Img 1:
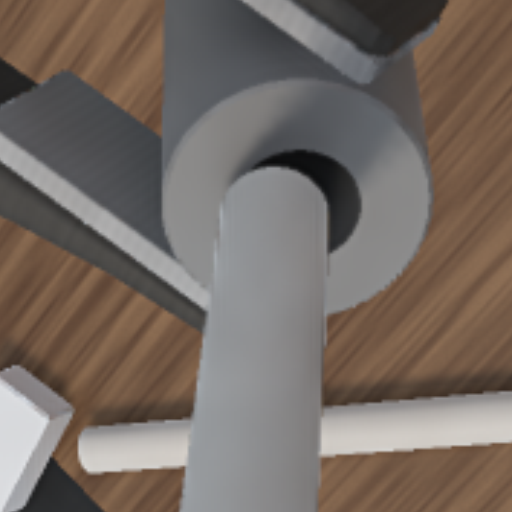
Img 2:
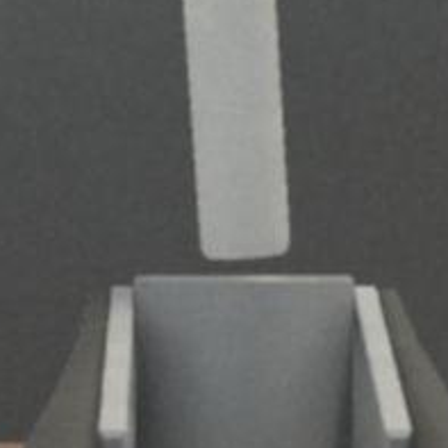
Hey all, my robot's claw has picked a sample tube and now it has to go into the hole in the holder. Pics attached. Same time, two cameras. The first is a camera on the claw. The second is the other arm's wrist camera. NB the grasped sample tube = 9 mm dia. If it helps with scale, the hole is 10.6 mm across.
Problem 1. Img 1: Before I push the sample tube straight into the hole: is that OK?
Not yet. Swing the sample tube's tail end 3° right and 7° away from the camera, pivoting on its leading end. Shift the sample tube 0.0019 m right and 0.0009 m away from the camera. Then slide it straight in.
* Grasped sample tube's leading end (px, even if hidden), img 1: (275, 213)
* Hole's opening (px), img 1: (297, 207)
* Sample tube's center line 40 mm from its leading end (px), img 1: (252, 474)
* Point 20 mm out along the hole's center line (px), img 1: (307, 349)
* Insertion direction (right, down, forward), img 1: [-0.02, -0.73, 0.68]
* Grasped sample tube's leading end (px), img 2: (245, 254)
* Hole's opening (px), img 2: (243, 276)
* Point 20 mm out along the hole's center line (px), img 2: (244, 80)
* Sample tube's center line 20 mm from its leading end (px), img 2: (232, 52)
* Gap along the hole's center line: 0.0023 m
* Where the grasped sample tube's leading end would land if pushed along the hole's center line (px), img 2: (245, 276)
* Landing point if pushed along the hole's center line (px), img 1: (274, 199)
